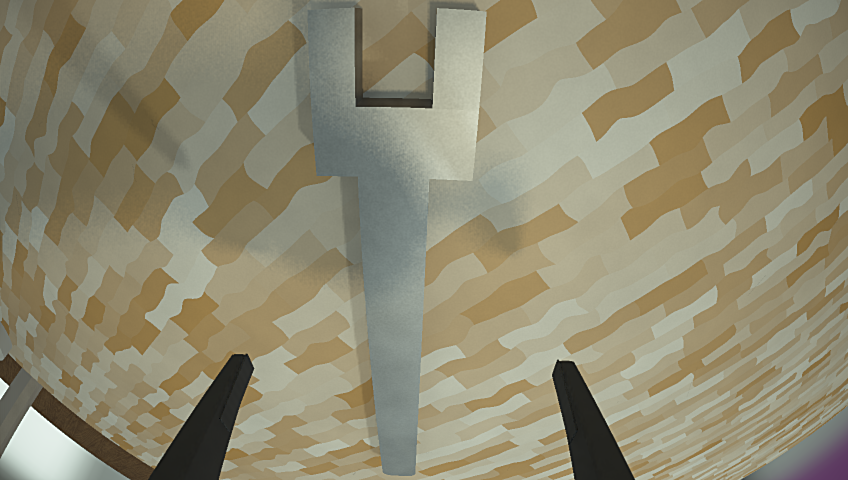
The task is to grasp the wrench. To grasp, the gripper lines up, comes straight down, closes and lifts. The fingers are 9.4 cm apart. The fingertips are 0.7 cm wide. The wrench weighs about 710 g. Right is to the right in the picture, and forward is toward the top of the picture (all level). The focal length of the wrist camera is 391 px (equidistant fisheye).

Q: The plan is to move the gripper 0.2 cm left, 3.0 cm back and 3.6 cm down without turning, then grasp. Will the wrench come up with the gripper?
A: No
